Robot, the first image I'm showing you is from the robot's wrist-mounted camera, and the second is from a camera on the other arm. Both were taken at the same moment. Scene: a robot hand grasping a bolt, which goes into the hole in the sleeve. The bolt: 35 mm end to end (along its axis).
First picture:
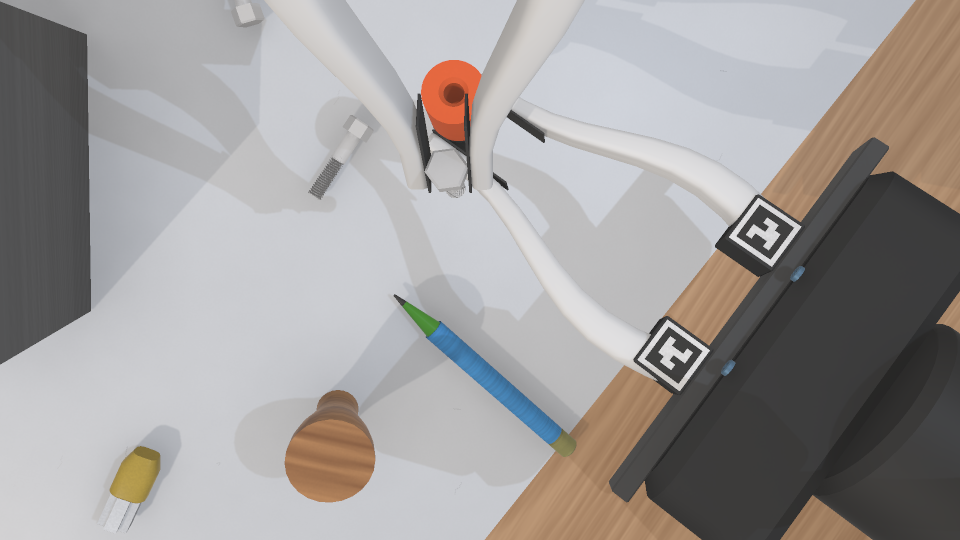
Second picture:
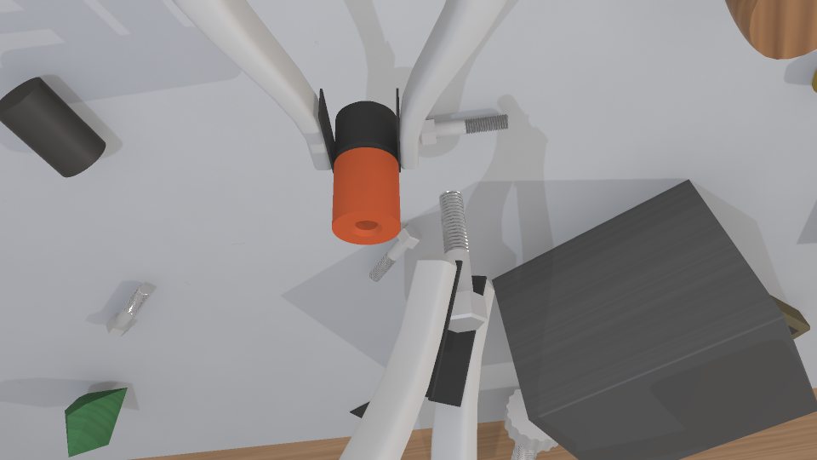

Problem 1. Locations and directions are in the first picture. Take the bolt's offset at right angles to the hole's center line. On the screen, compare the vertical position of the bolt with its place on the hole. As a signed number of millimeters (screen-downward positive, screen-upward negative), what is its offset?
+29.0 mm

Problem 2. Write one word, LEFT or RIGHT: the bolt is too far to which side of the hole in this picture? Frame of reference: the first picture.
RIGHT

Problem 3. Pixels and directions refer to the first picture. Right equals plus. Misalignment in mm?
0.8 mm

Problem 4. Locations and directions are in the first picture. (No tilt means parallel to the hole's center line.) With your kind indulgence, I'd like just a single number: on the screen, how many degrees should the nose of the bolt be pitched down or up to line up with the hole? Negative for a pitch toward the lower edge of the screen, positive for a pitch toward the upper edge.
-2°

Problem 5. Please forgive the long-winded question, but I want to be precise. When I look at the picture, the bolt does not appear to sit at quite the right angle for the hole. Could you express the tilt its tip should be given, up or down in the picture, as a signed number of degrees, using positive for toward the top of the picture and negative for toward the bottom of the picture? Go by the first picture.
-2°
